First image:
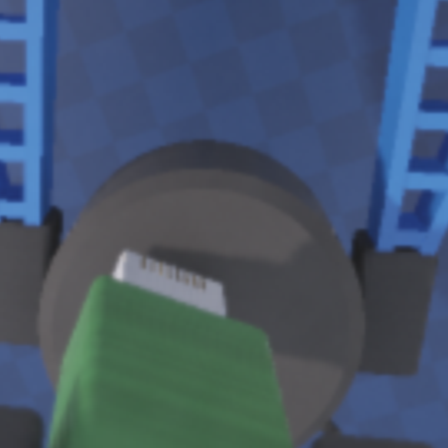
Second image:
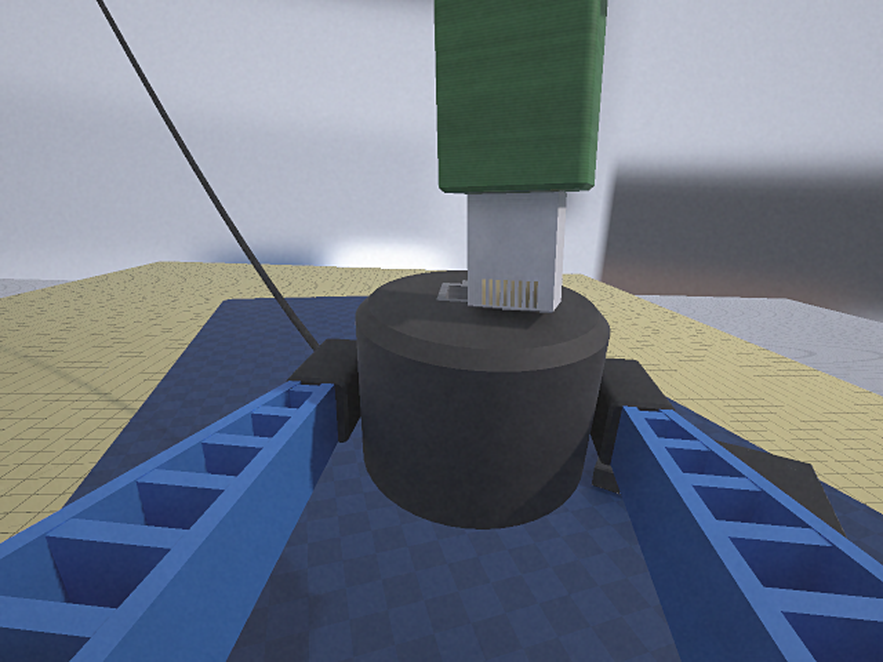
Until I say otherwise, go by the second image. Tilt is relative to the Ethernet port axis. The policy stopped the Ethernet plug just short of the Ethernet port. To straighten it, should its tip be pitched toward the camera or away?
Its tip should be pitched away from the camera.
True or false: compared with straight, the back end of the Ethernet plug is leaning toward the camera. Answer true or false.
false
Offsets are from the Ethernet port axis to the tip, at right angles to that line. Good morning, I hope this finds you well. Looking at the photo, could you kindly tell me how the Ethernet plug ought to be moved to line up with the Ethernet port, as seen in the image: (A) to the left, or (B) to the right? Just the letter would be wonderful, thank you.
A
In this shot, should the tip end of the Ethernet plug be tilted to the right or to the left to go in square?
It should be tilted to the left.
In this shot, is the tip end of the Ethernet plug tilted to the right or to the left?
It's tilted to the right.
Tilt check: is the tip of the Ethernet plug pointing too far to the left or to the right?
right
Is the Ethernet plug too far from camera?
No
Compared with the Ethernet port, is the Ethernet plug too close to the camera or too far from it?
Too close
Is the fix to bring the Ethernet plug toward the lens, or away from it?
Away from the lens, 8.5 mm.
